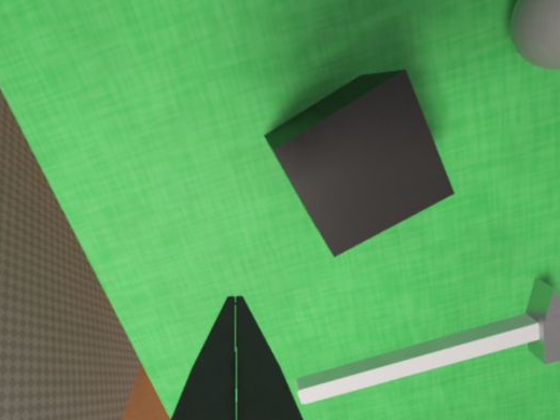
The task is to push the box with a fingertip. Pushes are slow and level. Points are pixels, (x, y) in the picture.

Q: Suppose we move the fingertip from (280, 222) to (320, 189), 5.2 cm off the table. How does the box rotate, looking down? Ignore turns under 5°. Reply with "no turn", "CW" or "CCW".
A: no turn
